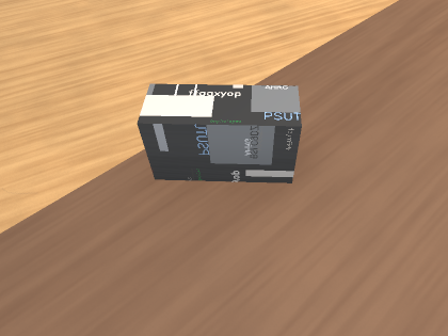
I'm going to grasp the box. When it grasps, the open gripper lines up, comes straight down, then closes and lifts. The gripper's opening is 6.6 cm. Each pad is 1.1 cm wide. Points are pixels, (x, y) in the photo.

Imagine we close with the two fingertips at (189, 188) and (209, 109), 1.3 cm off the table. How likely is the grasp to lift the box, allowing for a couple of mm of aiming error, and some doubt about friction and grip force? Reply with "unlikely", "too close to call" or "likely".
likely
